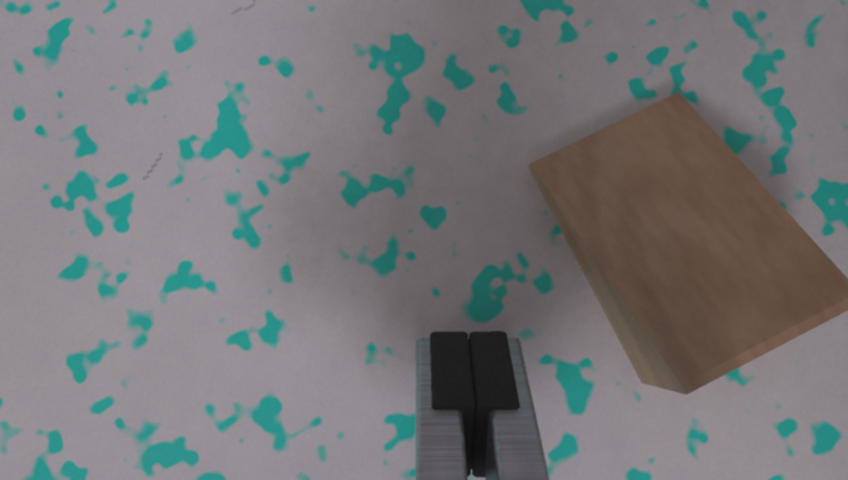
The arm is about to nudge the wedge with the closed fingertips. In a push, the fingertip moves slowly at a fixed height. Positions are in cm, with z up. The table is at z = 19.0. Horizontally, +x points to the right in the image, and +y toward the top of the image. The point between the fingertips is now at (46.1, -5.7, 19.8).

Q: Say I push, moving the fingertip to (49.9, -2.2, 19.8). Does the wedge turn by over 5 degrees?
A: Yes.

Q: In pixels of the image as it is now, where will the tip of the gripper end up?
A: (641, 200)

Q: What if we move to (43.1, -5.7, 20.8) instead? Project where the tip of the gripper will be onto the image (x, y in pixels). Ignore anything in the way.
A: (313, 371)
